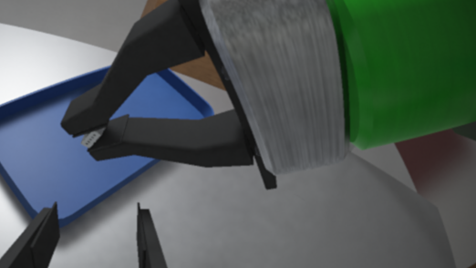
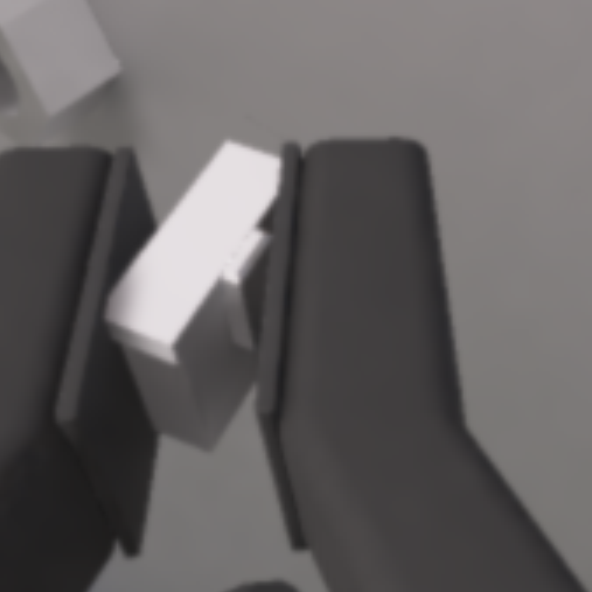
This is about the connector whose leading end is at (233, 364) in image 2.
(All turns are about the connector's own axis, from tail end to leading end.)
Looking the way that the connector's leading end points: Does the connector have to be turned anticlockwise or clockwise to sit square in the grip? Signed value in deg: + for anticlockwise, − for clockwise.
25
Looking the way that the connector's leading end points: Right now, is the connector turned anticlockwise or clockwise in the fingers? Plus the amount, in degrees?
Clockwise, 25 degrees
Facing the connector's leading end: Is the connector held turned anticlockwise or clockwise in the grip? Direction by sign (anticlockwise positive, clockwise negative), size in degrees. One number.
25
